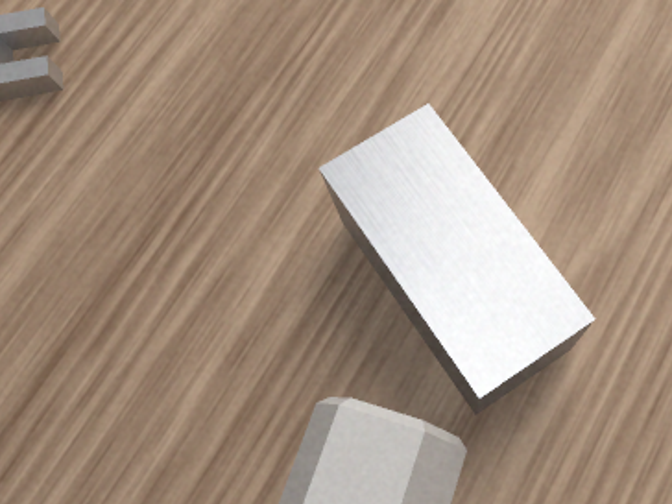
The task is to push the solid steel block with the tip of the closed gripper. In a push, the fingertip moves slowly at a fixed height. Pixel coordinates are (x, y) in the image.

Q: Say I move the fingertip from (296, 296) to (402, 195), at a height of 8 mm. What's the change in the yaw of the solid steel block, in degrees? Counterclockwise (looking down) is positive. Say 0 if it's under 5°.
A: -31
